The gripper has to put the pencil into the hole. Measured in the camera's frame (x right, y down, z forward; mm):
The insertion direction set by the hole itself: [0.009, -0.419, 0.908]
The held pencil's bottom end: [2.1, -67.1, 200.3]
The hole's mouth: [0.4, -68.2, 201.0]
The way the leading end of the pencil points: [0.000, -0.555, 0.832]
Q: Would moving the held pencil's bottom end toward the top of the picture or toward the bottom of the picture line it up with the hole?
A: Up

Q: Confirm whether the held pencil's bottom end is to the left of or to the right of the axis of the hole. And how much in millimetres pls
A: 1.7 mm right

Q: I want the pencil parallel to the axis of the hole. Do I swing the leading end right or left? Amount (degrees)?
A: 1° right

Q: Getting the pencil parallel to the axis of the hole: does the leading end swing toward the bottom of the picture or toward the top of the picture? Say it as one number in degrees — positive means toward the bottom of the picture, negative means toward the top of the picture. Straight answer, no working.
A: 9
